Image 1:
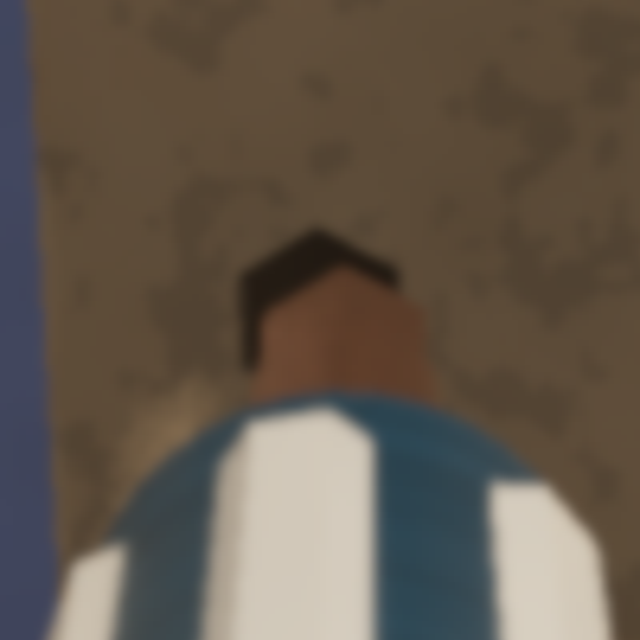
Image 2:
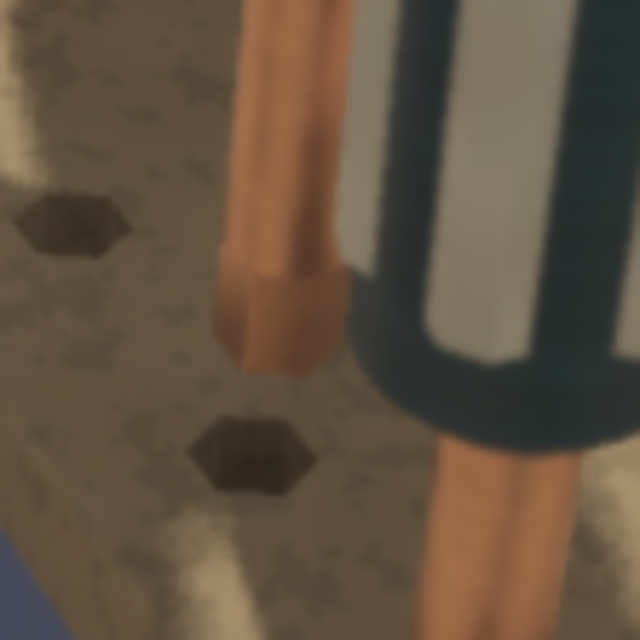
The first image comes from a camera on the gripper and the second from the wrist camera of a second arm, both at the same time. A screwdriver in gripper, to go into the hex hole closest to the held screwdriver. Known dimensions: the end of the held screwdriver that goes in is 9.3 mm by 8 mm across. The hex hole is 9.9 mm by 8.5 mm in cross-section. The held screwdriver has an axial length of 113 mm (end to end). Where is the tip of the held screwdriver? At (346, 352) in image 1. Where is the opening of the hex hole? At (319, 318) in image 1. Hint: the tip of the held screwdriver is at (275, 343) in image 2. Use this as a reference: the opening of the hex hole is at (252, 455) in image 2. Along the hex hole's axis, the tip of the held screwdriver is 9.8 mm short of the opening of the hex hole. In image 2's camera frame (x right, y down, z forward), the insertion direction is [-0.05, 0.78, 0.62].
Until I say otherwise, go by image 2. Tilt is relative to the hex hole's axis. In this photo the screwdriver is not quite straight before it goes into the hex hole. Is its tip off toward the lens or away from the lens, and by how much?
Away from the lens, 2°
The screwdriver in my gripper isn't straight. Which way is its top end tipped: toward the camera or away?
Toward the camera.
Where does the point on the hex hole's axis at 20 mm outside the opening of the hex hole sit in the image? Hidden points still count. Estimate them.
(268, 238)
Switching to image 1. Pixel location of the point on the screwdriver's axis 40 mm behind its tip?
(341, 601)
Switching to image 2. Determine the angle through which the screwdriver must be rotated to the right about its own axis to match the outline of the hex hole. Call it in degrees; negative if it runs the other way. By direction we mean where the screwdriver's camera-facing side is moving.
0
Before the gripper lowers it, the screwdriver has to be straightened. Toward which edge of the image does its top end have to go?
Left
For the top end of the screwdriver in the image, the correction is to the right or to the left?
left
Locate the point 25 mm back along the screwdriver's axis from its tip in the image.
(307, 62)
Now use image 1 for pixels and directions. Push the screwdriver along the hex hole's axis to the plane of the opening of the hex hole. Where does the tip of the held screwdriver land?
(347, 311)
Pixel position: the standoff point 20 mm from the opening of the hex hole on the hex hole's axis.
(313, 406)
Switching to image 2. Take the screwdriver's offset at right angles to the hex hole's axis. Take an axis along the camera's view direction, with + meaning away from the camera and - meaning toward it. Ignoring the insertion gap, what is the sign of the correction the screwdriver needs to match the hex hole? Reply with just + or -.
-
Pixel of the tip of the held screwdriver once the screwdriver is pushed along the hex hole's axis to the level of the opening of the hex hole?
(267, 447)
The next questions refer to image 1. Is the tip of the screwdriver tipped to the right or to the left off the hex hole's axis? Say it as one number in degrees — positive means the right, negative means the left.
0
